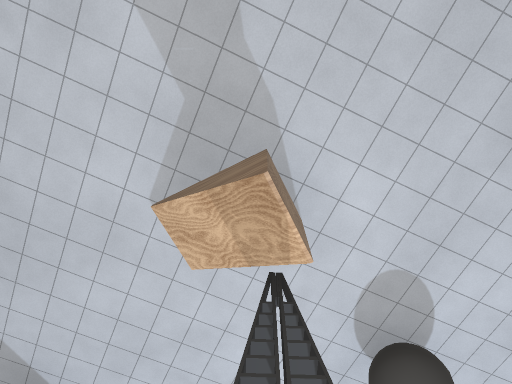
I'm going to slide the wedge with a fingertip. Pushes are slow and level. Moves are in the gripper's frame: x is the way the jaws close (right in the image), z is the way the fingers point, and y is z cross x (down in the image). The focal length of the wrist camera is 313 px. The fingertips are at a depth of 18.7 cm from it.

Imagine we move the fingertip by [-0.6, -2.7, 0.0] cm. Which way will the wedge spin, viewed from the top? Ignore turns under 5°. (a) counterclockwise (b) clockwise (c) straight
a

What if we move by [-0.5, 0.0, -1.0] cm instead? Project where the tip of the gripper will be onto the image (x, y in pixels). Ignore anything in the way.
[268, 286]
